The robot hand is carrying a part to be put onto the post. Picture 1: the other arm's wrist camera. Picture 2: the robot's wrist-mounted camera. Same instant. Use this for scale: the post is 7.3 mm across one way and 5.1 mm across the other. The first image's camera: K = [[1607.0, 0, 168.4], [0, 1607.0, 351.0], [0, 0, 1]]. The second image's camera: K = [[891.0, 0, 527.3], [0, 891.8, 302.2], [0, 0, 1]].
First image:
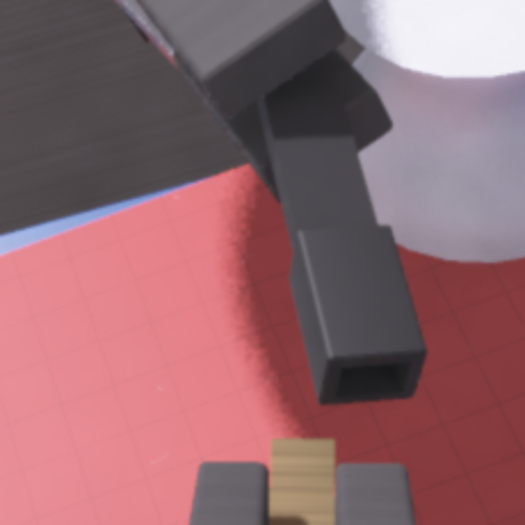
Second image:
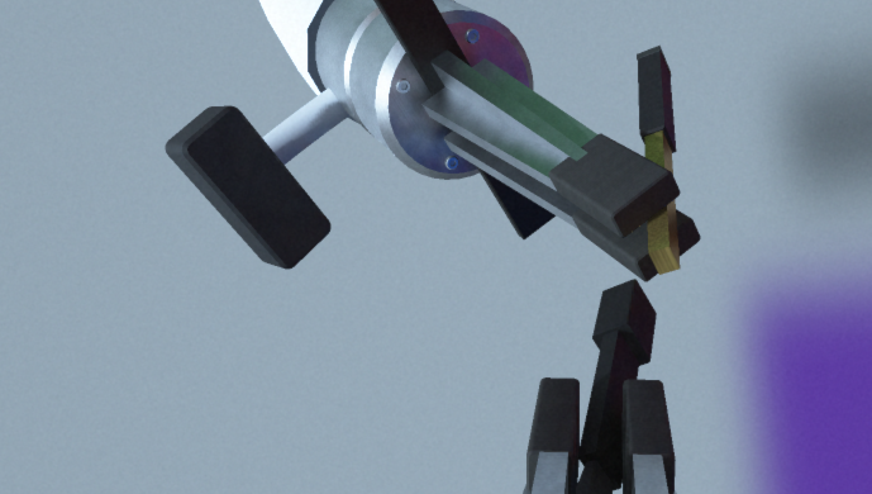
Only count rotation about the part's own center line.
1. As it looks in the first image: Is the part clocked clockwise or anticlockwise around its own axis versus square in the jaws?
Clockwise
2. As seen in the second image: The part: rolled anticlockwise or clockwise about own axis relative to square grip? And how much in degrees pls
29.1° anticlockwise
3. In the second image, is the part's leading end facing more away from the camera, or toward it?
Away
